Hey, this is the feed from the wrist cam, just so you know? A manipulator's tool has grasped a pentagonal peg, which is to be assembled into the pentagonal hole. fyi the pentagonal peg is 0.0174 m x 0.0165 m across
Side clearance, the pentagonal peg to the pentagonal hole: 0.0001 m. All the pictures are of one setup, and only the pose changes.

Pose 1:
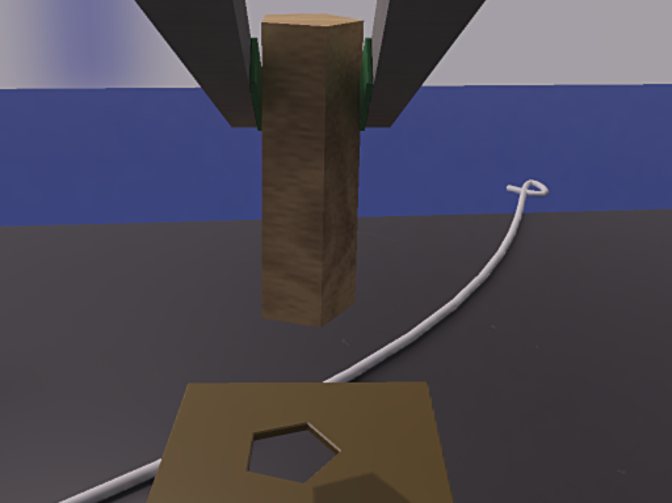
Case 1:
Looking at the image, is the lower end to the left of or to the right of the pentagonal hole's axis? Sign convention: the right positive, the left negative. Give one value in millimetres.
2.8
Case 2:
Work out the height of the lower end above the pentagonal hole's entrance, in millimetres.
29.7

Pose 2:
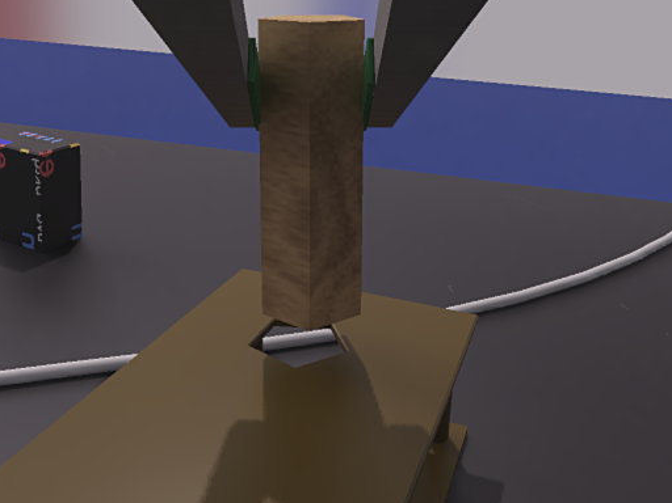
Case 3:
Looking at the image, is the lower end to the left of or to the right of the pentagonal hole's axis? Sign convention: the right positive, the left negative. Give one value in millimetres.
2.1
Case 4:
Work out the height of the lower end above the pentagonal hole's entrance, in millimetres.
7.0

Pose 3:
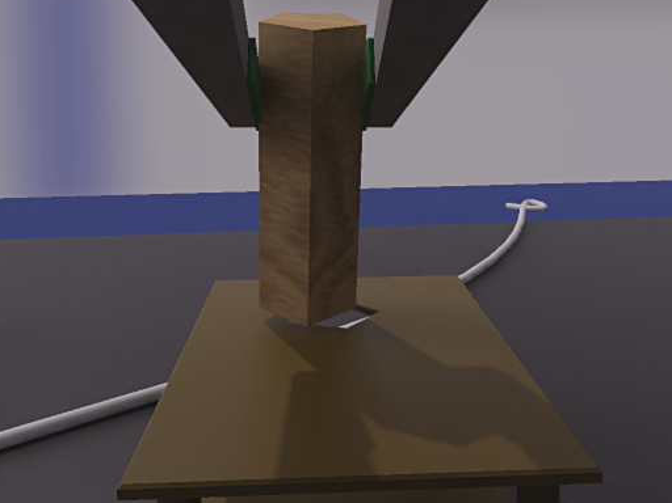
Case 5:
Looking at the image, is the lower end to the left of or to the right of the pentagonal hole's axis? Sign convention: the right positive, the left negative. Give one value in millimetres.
-3.8
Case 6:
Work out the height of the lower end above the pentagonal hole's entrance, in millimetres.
2.7

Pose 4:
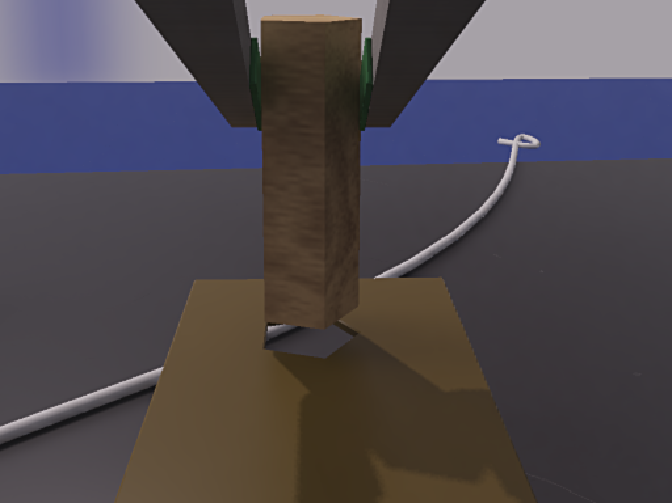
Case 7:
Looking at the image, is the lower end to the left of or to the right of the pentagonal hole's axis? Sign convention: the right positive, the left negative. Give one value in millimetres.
0.0
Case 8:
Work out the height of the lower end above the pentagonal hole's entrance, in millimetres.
4.9

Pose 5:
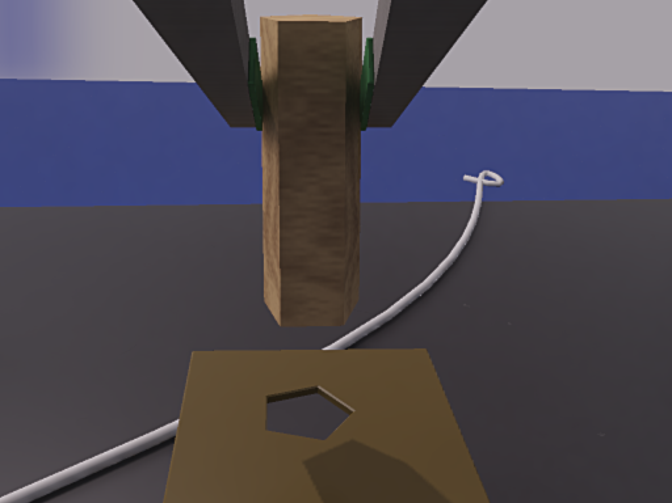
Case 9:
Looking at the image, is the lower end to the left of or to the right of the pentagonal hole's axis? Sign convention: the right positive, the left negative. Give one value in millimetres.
0.3
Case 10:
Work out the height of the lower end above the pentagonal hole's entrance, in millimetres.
24.3

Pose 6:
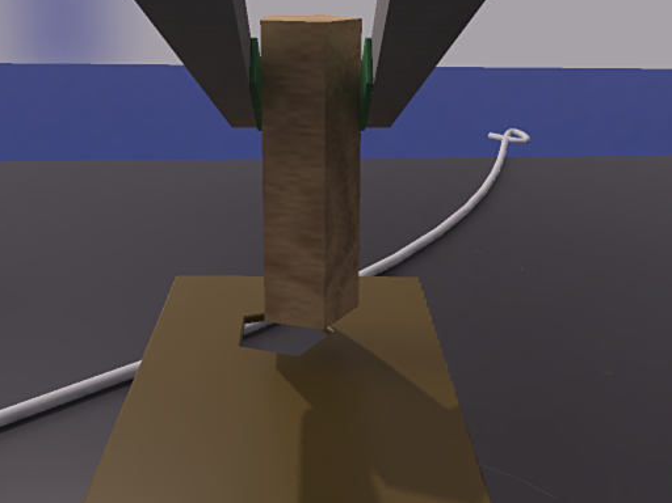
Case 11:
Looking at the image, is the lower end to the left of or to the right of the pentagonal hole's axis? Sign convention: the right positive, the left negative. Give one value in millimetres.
4.5
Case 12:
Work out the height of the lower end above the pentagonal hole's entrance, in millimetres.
6.8

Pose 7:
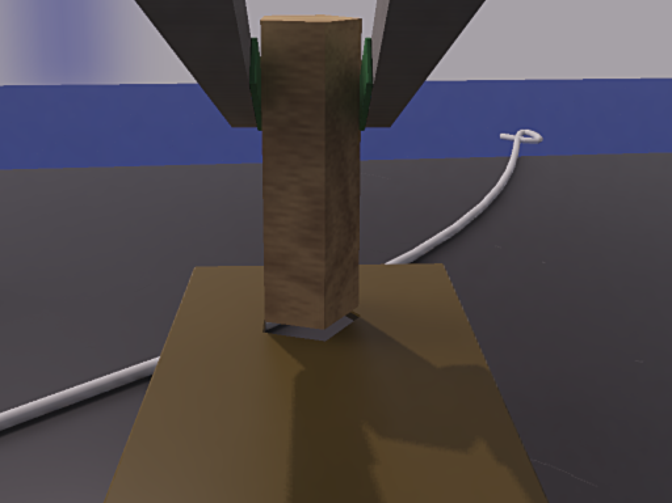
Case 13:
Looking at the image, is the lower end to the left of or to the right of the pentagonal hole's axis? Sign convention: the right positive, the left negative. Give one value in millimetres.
0.0
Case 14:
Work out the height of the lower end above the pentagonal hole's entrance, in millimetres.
1.8

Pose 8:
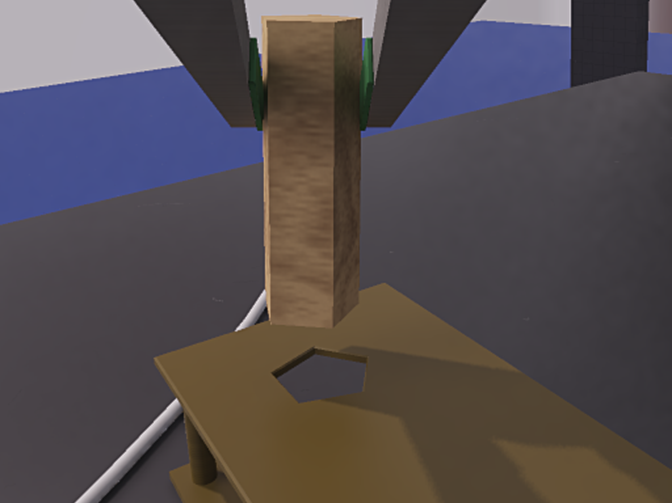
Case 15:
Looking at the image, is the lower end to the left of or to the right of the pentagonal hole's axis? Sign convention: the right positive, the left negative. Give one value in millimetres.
-1.6
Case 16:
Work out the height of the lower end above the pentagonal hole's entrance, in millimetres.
11.6
